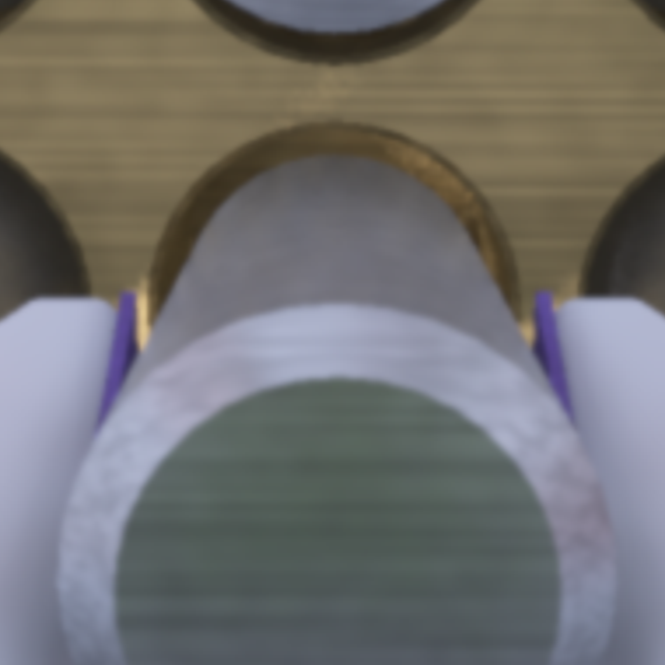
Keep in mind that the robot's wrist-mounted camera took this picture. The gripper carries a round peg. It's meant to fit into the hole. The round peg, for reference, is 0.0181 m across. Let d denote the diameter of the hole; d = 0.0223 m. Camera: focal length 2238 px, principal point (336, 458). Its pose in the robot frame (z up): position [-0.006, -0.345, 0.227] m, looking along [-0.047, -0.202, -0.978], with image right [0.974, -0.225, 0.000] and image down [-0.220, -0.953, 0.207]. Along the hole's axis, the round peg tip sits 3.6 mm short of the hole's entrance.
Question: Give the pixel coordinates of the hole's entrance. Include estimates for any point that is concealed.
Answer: (334, 310)
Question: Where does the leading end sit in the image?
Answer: (334, 302)
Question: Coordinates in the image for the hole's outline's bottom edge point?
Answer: (334, 484)
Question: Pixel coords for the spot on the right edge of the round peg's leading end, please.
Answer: (450, 302)
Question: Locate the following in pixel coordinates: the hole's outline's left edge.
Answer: (155, 310)
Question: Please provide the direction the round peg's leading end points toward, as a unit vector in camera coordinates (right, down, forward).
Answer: [0.00, -0.21, 0.98]
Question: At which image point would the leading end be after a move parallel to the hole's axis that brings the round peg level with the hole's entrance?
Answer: (334, 294)
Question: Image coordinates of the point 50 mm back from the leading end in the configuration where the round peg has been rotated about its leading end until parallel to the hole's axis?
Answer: (333, 479)
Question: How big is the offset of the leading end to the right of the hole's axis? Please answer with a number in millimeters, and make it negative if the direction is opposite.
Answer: 0.0
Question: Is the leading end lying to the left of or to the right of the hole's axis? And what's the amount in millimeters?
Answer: 0.0 mm
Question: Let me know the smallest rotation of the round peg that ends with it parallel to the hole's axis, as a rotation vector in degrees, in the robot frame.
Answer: [0, 0, 0]
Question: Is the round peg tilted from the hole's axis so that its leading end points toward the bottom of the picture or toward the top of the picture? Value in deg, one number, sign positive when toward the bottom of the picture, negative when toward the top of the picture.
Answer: 0
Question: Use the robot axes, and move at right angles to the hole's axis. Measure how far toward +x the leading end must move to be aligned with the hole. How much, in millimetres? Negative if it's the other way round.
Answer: -0.3
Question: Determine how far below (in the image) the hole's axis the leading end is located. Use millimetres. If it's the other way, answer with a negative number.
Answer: -1.0
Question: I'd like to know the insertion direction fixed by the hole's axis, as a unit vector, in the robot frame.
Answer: [0.00, 0.00, -1.00]
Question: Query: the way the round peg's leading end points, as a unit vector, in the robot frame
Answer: [0.00, 0.00, -1.00]
